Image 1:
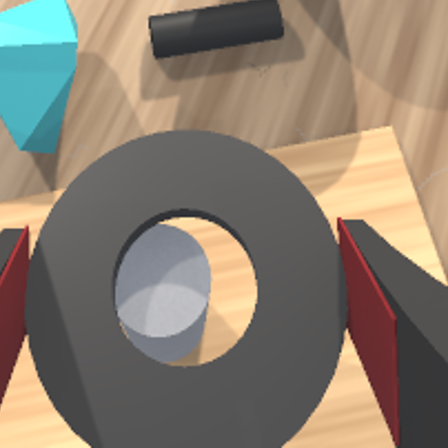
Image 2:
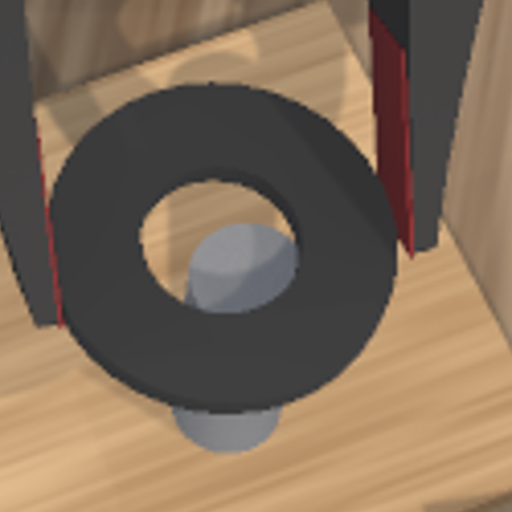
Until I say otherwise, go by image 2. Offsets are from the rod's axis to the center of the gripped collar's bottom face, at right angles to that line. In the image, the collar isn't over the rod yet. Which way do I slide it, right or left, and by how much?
Right, 5.4 mm

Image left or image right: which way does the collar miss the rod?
Image left

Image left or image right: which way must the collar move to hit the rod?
Image right

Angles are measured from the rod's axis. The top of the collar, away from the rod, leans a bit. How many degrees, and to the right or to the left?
4° to the right

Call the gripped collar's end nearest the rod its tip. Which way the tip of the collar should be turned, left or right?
It should be turned to the right.

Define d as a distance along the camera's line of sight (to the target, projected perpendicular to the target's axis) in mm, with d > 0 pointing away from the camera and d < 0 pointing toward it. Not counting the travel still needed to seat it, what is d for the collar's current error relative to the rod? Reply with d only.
0.7

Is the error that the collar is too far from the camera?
Yes

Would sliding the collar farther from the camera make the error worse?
Yes
